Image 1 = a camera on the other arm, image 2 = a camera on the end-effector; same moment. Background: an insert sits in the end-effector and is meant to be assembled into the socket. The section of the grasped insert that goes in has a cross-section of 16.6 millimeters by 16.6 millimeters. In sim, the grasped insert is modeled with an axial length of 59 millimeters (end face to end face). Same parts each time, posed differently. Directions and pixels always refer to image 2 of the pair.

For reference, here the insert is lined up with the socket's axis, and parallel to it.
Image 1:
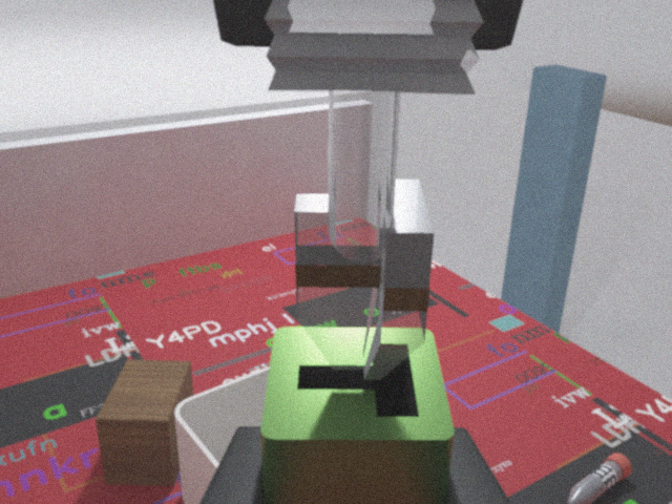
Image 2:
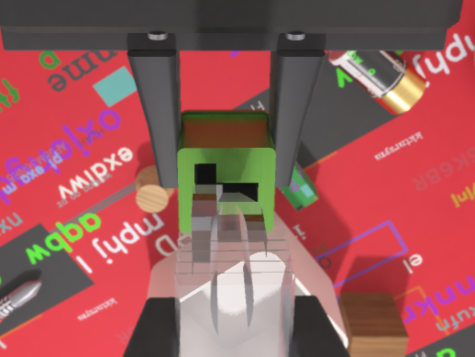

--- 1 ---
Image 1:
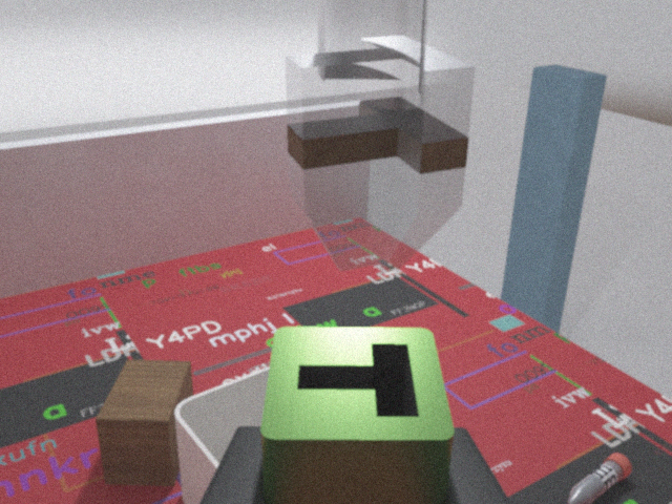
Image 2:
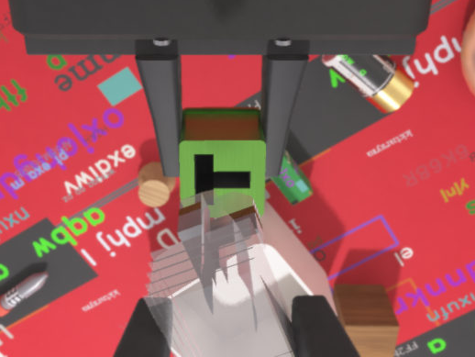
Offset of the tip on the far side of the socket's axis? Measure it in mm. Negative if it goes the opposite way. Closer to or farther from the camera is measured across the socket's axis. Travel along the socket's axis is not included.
-5
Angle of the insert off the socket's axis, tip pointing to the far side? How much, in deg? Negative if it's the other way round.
+1
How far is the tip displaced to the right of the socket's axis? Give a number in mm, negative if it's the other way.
0
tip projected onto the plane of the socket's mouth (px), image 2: (221, 164)
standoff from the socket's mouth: 22 mm

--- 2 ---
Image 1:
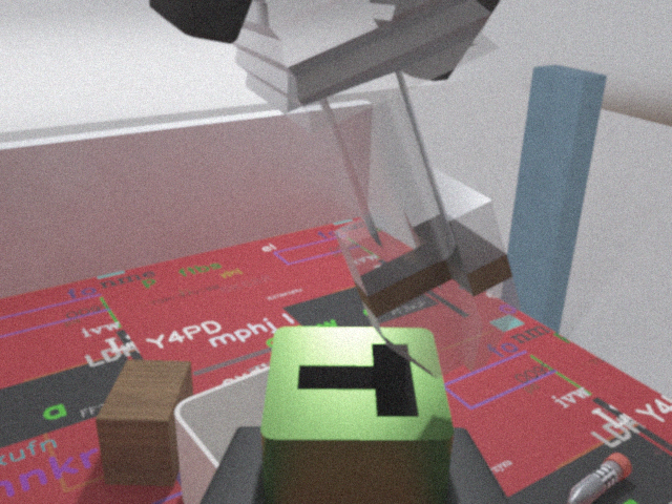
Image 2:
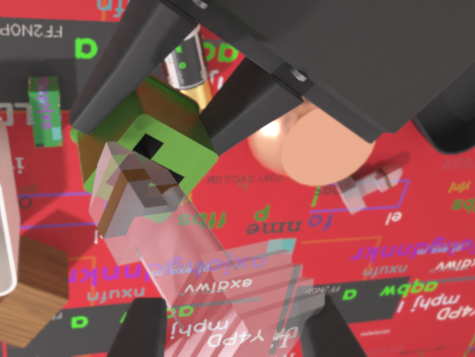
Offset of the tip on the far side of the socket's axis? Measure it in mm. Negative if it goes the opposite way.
-12
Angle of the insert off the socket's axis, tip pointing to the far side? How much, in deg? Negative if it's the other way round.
-15
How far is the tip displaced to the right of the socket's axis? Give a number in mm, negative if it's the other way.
-7
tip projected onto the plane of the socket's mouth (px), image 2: (112, 142)
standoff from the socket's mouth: 4 mm

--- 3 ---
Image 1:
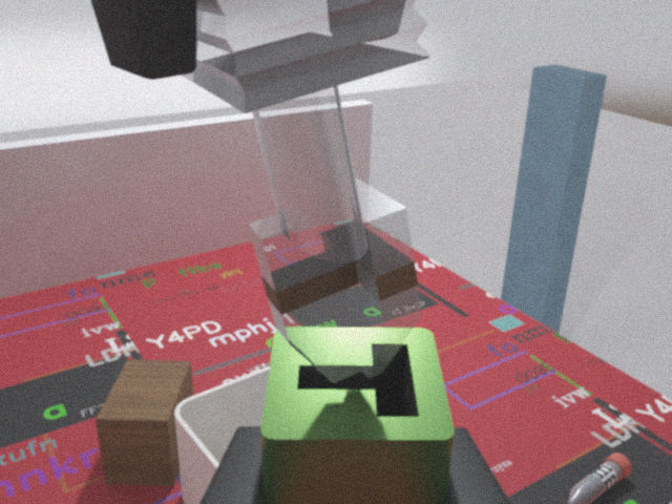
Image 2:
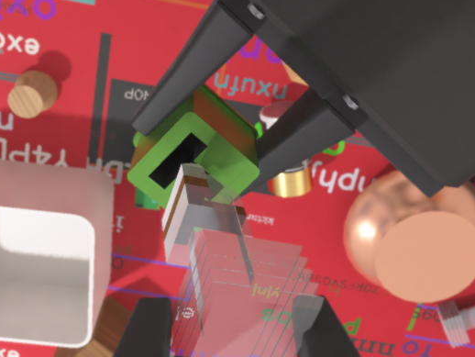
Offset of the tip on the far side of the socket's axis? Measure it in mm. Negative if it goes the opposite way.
-1
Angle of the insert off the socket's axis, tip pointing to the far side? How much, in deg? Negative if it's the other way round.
-7
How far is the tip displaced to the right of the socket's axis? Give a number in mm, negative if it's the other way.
+2
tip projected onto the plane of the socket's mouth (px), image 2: (199, 172)
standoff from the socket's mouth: 3 mm

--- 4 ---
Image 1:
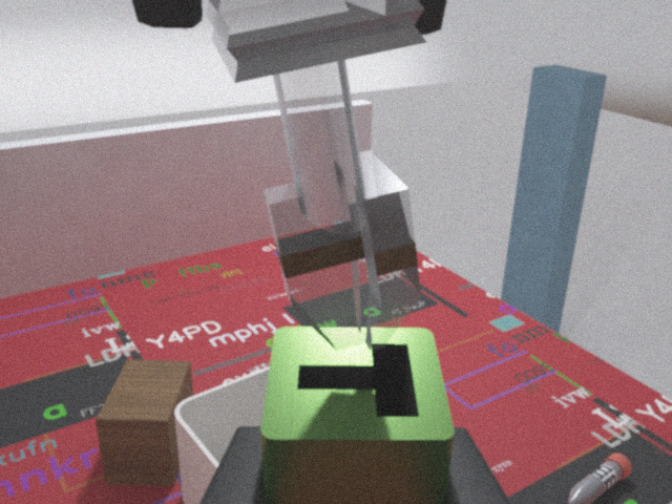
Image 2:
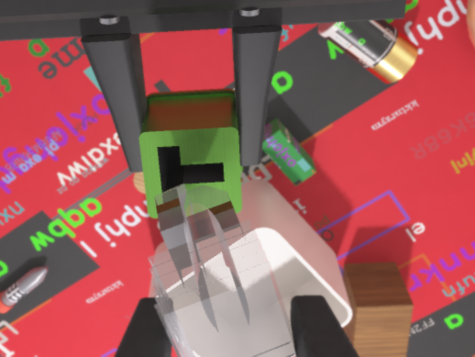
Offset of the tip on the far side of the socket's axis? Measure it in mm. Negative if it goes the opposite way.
+3
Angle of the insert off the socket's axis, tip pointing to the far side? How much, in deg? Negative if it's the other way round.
+1
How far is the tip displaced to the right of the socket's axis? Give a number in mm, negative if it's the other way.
0
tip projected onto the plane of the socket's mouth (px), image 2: (192, 185)
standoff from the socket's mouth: 4 mm
